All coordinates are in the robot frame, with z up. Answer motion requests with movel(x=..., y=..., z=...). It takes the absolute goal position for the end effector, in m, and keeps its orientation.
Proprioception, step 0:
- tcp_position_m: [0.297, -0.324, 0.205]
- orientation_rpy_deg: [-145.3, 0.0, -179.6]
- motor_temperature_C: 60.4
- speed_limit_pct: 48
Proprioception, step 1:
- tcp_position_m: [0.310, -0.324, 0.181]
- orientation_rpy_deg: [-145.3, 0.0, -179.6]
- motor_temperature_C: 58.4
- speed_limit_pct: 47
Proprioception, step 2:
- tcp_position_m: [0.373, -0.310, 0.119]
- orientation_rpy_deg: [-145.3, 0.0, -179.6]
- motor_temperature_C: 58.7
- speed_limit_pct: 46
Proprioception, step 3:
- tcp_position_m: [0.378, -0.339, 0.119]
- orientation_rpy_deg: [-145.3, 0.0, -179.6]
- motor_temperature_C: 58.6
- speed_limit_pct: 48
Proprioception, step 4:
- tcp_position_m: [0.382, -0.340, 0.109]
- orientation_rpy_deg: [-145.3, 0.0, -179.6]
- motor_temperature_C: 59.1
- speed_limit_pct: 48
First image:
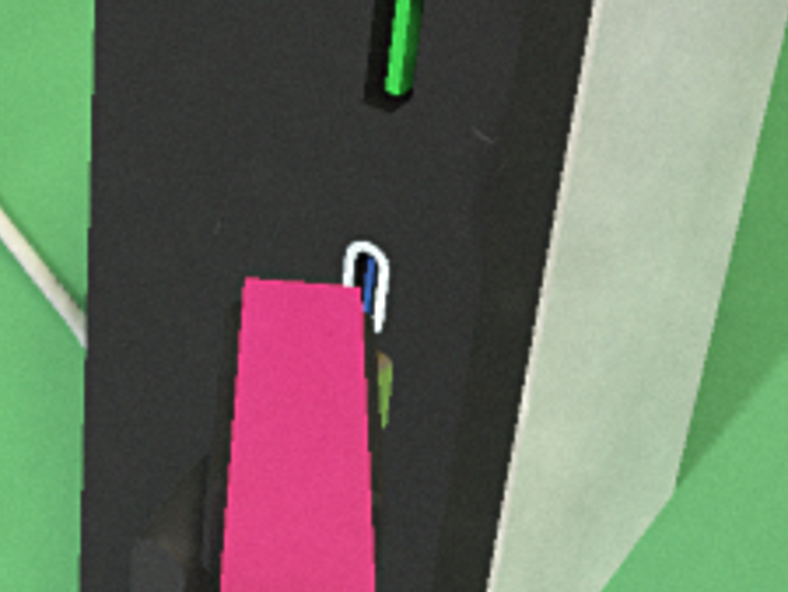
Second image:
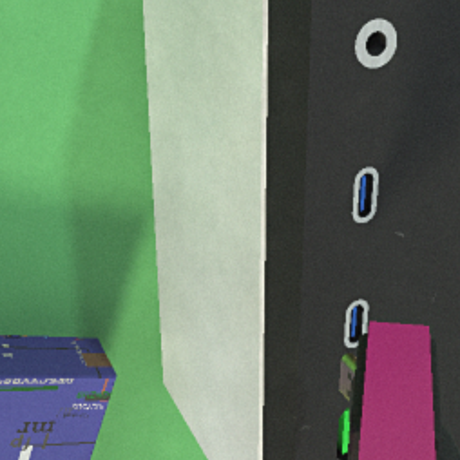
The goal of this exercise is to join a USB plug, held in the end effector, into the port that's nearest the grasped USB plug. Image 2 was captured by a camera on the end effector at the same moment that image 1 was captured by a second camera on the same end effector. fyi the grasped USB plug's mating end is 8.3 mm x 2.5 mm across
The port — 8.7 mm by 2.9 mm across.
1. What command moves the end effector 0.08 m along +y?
movel(x=0.382, y=-0.260, z=0.109)

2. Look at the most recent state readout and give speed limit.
48%

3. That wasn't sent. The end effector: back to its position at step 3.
movel(x=0.378, y=-0.339, z=0.119)

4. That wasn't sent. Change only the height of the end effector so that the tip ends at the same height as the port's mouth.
movel(x=0.382, y=-0.340, z=0.097)
